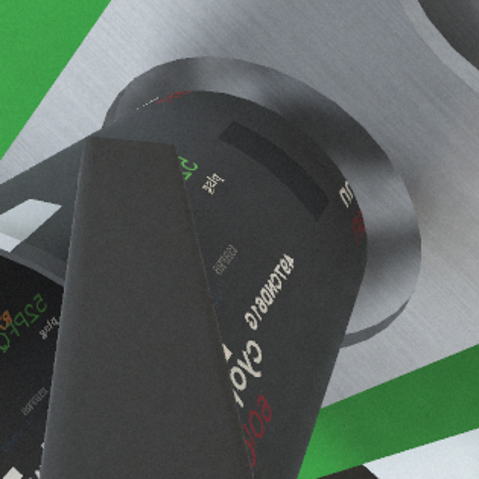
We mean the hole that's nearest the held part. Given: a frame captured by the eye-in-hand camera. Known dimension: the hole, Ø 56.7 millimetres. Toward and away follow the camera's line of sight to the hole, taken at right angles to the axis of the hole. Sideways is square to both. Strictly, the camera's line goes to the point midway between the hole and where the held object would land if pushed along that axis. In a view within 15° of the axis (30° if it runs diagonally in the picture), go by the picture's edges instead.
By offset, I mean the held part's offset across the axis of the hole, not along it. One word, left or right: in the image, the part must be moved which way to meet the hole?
right

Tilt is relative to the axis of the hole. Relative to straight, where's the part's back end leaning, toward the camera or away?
It's leaning toward the camera.

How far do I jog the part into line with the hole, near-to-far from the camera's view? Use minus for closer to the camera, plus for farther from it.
-1.8 mm
